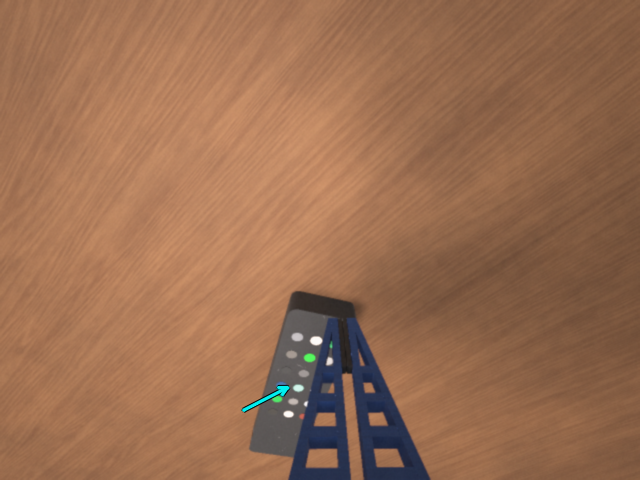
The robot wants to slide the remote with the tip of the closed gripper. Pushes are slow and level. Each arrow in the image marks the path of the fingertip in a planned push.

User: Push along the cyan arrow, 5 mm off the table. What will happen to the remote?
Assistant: It slides, and turns counterclockwise by about 15° (seen from above).
